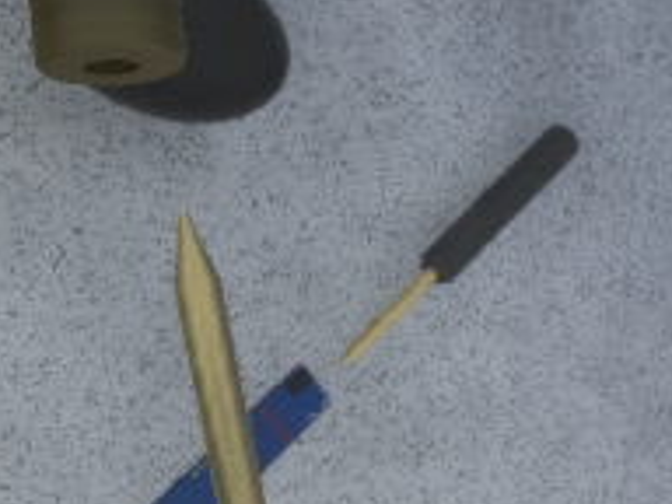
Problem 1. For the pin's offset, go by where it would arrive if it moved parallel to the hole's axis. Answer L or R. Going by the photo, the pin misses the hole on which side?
R
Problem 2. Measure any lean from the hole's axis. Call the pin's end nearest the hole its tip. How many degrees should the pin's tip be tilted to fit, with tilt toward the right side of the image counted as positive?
6°
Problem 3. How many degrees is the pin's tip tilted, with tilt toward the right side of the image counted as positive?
-6°
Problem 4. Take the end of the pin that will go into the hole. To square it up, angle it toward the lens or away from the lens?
Away from the lens
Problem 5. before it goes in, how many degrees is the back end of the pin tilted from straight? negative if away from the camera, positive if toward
-7°
